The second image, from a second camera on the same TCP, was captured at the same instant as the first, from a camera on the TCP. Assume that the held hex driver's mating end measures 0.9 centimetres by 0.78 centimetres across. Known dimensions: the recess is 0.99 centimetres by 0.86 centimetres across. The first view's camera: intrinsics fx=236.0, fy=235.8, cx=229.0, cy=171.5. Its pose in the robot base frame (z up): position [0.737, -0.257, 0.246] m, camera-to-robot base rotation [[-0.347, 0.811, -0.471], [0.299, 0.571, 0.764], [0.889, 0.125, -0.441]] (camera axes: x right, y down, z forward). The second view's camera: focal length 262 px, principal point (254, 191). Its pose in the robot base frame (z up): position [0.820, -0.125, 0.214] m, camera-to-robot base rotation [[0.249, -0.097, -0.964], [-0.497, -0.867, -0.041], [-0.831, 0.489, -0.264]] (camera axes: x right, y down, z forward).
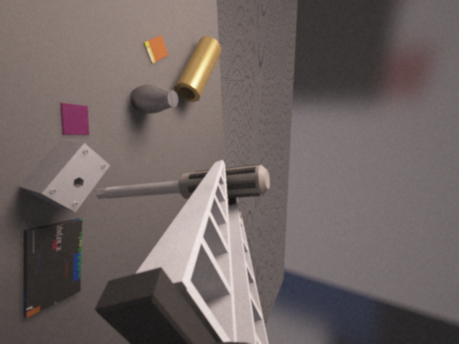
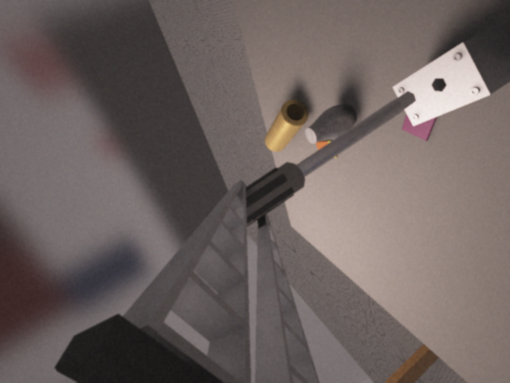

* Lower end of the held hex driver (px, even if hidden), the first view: (100, 193)
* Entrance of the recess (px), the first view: (78, 182)
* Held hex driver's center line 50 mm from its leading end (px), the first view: (147, 189)
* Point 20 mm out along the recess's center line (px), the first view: (93, 186)
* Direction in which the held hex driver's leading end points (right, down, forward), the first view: [-0.92, 0.10, 0.37]
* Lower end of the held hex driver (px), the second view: (410, 97)
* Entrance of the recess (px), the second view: (438, 84)
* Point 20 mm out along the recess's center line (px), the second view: (418, 97)
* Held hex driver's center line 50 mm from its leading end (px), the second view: (342, 142)
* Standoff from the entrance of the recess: 30 mm
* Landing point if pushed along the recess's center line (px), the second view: (443, 78)
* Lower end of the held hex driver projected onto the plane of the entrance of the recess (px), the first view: (77, 188)
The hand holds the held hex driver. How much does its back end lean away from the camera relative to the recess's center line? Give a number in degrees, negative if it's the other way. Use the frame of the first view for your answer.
0
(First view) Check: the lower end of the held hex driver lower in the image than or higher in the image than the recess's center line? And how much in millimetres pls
Lower, 5 mm
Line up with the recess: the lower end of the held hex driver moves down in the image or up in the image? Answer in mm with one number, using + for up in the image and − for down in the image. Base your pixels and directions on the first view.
5
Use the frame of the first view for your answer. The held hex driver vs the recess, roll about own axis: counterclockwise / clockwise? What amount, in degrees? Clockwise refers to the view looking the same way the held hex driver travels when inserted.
Clockwise, 19 degrees
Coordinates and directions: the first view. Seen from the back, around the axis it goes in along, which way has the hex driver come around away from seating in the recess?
Clockwise
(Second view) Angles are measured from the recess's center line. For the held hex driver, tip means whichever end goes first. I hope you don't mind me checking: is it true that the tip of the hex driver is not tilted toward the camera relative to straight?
No
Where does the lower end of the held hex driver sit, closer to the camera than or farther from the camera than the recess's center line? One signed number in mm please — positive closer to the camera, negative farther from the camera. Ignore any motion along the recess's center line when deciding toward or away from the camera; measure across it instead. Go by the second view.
4
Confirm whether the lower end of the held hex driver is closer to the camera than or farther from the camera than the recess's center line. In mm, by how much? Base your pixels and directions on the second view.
Closer, 4 mm
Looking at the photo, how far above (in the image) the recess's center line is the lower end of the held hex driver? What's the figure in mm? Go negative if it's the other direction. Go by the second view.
2
